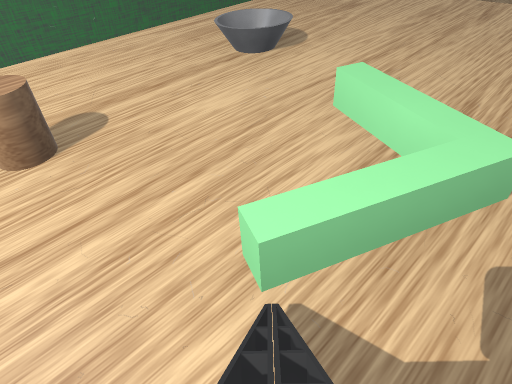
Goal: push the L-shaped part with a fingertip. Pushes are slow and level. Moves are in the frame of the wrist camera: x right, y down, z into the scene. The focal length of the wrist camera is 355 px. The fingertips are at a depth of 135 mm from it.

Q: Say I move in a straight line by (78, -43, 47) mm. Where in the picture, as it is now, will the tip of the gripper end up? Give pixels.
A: (420, 198)

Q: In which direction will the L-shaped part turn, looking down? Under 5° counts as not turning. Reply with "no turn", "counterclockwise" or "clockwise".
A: no turn

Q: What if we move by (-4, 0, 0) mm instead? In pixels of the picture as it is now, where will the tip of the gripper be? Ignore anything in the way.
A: (261, 315)
